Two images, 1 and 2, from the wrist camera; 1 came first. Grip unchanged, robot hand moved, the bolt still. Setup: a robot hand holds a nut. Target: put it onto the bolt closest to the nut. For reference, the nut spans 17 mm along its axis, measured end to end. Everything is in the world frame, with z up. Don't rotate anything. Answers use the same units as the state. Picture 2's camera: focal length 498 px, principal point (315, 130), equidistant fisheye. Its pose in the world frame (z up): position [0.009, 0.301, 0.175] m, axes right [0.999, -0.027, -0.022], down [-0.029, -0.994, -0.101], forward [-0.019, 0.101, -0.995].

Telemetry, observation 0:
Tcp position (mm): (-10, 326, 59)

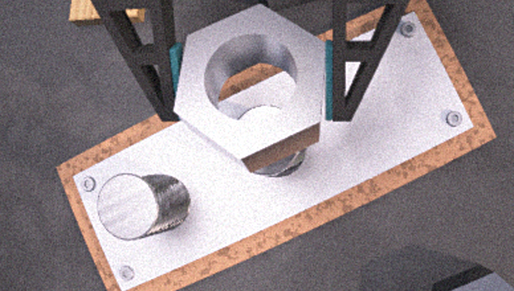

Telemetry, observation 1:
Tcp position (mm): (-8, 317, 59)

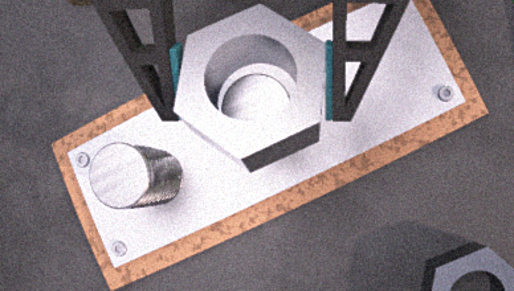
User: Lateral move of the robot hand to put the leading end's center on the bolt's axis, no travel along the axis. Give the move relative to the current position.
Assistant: (-2, 0, 0)
